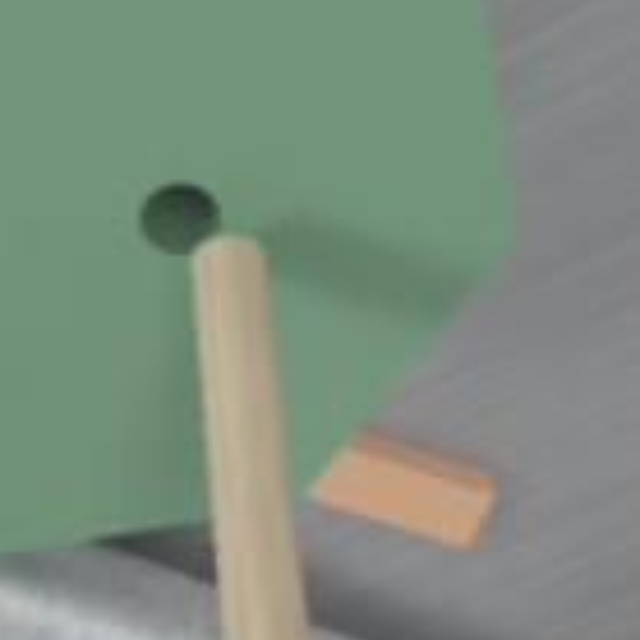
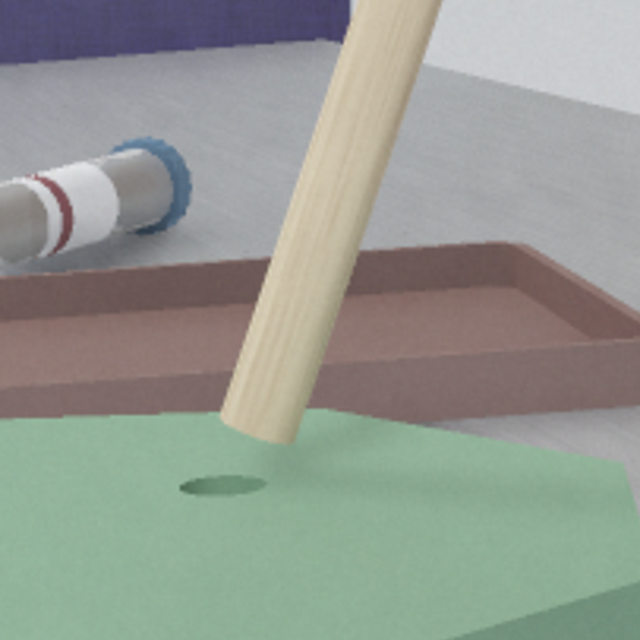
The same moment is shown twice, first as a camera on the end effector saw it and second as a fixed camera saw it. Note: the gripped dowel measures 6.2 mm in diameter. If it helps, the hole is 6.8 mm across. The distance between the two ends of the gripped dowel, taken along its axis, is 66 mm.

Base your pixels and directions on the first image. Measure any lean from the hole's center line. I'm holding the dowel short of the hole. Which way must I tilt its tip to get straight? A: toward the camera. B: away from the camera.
B

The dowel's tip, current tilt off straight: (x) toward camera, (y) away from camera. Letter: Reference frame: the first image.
x

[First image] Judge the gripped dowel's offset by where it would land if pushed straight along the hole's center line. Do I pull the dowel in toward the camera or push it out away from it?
Pull it in toward the camera, 1.6 mm.

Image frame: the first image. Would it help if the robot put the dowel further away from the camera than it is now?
No

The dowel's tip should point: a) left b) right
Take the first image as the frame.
b

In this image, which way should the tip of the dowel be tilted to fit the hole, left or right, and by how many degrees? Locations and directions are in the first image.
Right, 6 degrees
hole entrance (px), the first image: x=180, y=219
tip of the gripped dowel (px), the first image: x=228, y=260
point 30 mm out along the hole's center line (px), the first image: x=167, y=418
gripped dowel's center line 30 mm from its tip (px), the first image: x=259, y=570
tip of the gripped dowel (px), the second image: x=257, y=429
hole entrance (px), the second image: x=223, y=485
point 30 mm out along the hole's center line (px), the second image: x=201, y=100
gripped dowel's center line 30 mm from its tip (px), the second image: x=378, y=65
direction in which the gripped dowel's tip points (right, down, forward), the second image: [-0.30, 0.94, 0.15]
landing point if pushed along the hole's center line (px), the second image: x=259, y=474
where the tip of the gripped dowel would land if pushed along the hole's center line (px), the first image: x=228, y=239
